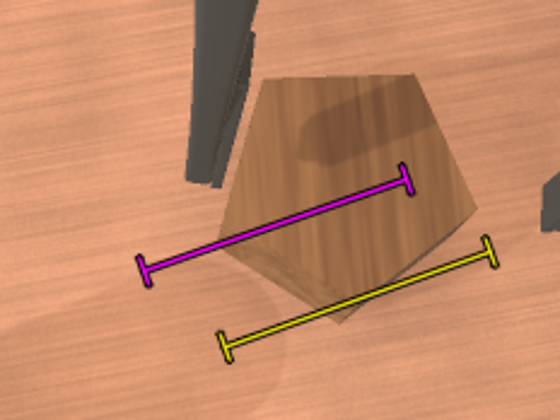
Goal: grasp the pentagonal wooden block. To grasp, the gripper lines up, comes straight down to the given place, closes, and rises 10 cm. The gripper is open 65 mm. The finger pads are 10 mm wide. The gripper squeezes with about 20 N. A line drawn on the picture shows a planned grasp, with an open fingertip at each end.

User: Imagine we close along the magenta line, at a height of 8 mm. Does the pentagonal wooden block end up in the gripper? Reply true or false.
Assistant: false
